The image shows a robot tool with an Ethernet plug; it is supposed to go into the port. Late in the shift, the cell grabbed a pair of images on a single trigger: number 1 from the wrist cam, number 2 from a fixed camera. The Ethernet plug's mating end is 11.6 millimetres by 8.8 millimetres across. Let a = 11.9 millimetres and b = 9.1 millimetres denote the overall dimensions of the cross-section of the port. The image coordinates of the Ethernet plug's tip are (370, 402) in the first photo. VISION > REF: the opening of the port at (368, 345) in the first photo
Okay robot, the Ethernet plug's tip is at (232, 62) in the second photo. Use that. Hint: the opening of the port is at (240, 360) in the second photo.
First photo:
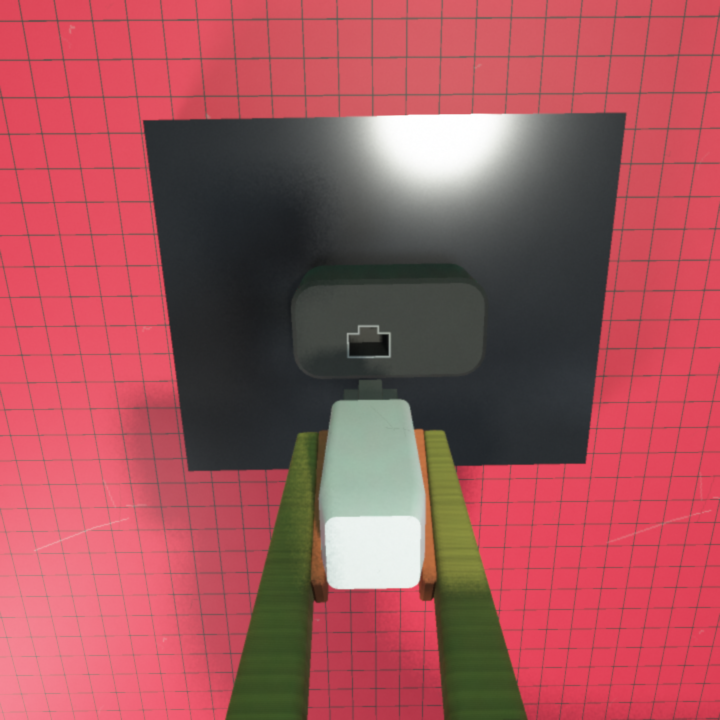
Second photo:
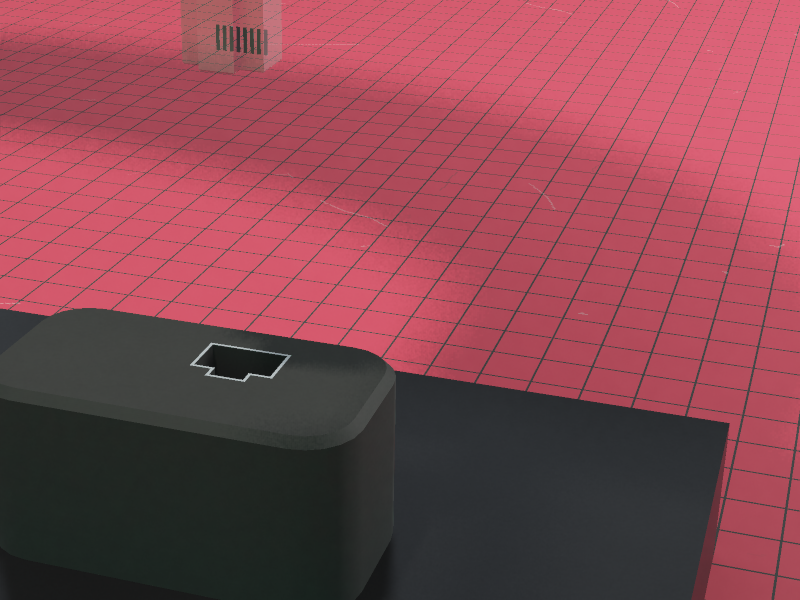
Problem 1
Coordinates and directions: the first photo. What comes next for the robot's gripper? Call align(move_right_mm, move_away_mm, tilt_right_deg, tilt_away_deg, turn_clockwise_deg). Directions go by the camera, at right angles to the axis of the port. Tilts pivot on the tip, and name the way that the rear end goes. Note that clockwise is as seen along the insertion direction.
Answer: align(0.0, 0.1, 0, 0, 0)

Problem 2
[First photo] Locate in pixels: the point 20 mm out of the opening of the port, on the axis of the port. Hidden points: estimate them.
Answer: (369, 367)

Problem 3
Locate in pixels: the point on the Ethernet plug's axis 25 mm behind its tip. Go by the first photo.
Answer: (371, 454)

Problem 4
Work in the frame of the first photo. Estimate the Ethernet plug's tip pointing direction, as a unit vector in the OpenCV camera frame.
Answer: [0.00, -0.32, 0.95]

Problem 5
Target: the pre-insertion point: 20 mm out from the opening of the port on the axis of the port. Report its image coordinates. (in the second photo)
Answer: (237, 233)

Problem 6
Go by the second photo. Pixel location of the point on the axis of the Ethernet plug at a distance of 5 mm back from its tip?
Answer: (231, 25)

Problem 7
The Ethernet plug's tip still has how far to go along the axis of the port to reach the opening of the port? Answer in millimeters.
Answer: 45 mm

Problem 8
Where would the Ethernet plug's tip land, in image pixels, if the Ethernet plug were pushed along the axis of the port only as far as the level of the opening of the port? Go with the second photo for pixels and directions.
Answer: (240, 360)

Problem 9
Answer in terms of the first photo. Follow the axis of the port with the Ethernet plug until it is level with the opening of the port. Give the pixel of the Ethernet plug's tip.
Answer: (368, 345)
